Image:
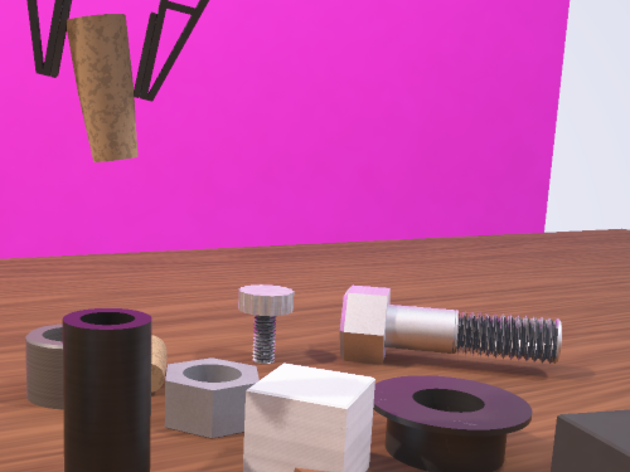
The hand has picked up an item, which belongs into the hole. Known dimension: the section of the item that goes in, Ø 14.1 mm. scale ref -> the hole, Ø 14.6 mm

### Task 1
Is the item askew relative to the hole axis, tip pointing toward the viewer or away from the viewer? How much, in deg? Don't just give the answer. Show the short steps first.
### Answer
If it were straight, the item would be seen about 87° from end-on
It's seen about 86° from end-on
Its top leans 87 - 86 = 1° toward the viewer, so its tip points away from the viewer
So: 1° away
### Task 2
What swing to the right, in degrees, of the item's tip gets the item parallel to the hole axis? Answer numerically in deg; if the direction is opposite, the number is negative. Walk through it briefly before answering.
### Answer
Tip at (115, 159)
30 mm back along its center line: (98, 38)
If it were straight, that would be at (116, 38)
The difference has a component of 17.6 px to the left
At about 4.05 px/mm, that's 17.6 / 4.05 = 4.3 mm
Its top leans asin(4.3 / 30) = 8° that way, so its tip points to the right
So: -8
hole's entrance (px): (107, 318)
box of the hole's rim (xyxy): [80, 311, 135, 325]
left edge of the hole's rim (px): (79, 318)
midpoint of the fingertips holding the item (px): (95, 86)
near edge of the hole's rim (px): (107, 325)
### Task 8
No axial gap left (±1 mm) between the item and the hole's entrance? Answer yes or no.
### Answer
no
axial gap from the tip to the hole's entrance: 41.7 mm
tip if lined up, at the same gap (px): (107, 159)
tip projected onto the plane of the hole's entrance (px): (115, 316)
